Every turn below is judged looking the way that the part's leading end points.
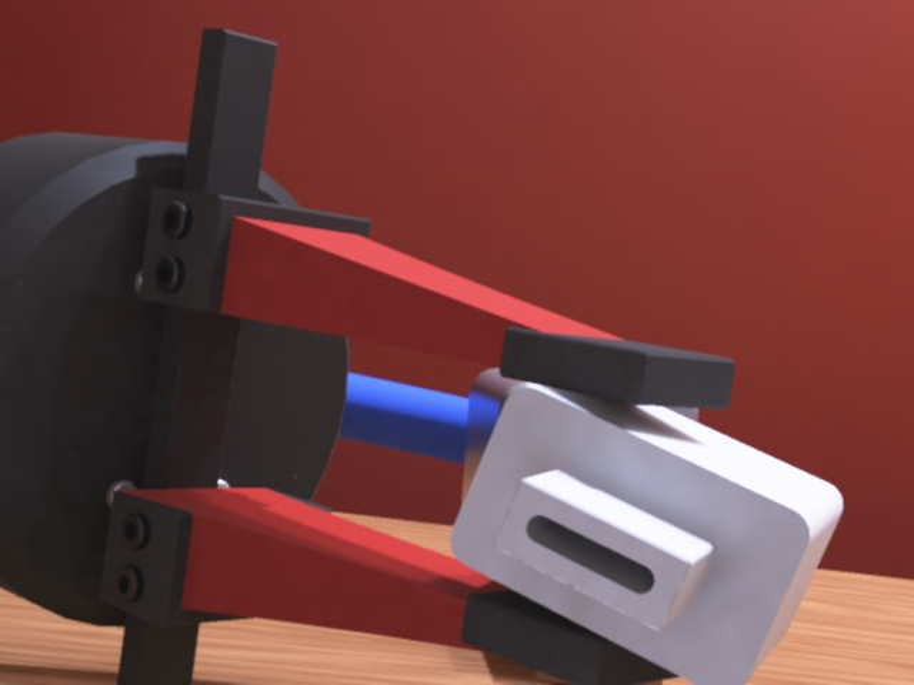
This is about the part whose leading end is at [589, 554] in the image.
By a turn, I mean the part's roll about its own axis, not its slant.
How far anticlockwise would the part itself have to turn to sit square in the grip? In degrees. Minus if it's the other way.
-15

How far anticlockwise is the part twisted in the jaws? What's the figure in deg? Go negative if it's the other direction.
+15
